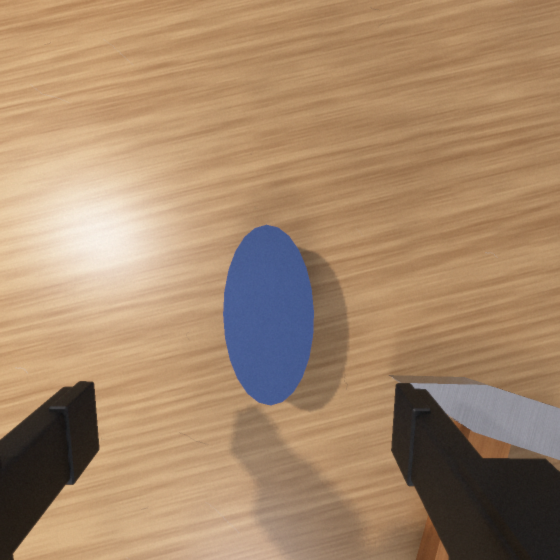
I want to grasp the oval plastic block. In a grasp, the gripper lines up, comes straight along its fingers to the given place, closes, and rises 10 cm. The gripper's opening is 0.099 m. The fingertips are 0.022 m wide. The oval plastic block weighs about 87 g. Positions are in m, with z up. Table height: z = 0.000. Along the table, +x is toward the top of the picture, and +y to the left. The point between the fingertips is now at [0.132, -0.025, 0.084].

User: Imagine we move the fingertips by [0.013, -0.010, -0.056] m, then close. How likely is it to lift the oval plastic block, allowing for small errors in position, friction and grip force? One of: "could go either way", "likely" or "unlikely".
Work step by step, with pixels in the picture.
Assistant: Open fingertips: [171, 356] and [377, 358]
Their height above the table: 0.027 m
Way in: clear.
The fingers overlap it by 0.011 m from their tips.
Width at the pads: 0.040 m
Once gripped, the pads press on it about 10° from head-on.
Weight: about 87 g
Center of mass: [269, 313]
The pads can hold that.
Answer: likely
